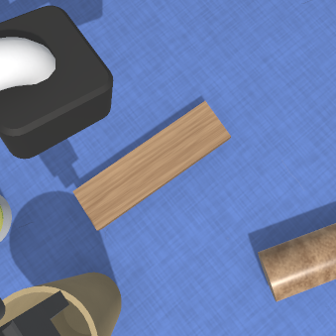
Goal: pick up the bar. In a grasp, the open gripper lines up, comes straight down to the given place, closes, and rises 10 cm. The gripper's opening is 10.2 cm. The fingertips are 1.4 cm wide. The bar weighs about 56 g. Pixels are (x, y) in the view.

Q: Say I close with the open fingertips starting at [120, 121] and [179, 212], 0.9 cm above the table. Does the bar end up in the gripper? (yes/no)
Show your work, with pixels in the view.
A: Way in: clear.
The fingers overlap it by 0.6 cm from their tips.
Width at the pads: 4.1 cm
Once gripped, the pads press on it head-on.
Weight: about 56 g
Center of mass: [154, 164], 0.5 cm horizontally from the middle of where it's gripped
The pads can hold that.
Answer: yes
